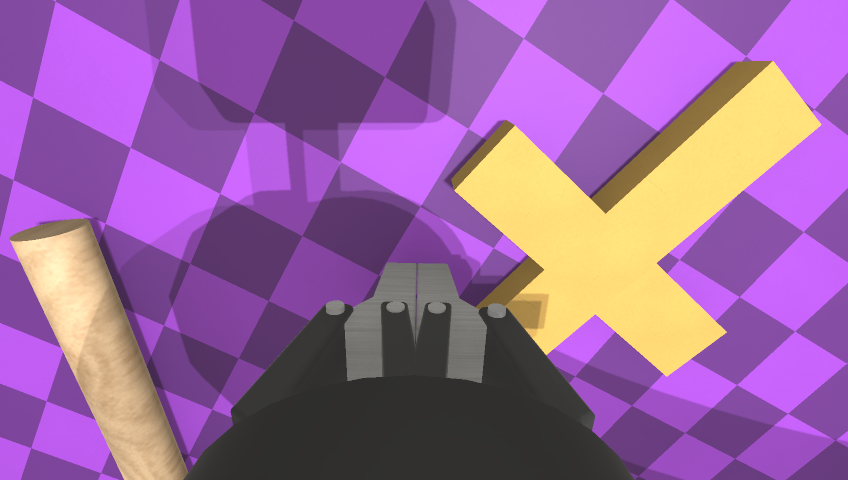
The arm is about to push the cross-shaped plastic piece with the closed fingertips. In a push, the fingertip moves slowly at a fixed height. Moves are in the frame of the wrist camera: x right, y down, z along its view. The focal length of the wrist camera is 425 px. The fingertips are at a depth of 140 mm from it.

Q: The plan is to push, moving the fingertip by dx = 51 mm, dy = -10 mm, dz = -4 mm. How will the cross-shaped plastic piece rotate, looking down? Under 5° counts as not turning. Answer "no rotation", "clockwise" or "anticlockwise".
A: no rotation

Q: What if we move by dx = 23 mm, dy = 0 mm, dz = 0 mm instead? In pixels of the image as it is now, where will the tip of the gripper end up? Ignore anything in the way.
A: (485, 287)

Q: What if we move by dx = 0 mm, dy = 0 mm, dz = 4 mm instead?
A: (416, 286)

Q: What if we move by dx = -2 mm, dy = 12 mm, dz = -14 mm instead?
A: (408, 333)
